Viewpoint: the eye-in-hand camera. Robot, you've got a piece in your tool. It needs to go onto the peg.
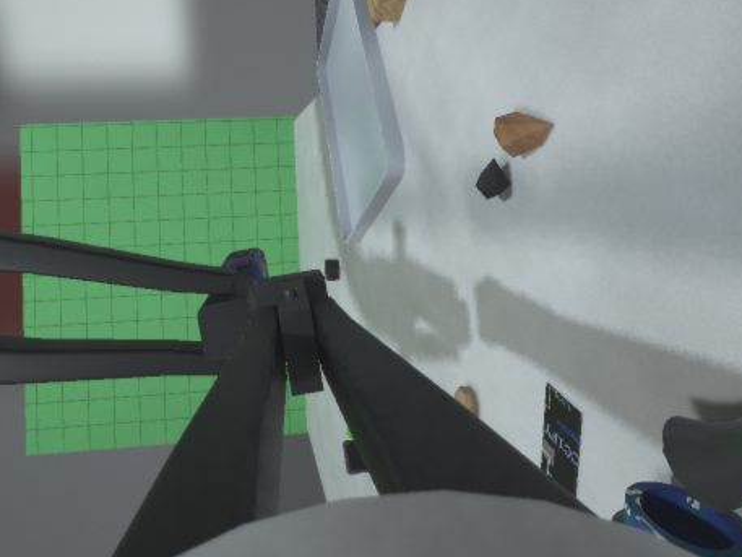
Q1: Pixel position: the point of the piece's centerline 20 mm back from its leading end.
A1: [295, 323]
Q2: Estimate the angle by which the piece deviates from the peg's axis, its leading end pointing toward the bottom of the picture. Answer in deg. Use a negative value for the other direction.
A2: 0.0
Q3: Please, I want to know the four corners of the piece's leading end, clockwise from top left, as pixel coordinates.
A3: [253, 279], [320, 268], [332, 337], [264, 348]
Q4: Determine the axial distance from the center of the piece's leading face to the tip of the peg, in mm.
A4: 6.2 mm
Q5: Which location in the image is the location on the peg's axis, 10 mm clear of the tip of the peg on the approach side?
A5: [224, 337]
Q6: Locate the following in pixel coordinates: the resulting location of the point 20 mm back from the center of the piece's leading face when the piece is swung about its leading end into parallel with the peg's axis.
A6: [295, 323]
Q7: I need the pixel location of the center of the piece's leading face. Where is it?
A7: [292, 308]
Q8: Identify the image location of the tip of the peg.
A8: [226, 329]
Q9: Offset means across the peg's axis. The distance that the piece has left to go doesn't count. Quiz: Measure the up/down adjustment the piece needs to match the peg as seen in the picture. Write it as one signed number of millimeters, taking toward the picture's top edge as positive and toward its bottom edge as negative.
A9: -9.4 mm
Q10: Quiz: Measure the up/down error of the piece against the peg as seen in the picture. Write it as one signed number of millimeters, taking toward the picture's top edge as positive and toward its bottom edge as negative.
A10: +9.4 mm
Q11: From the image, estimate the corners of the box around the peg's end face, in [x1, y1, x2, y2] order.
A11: [195, 296, 258, 362]
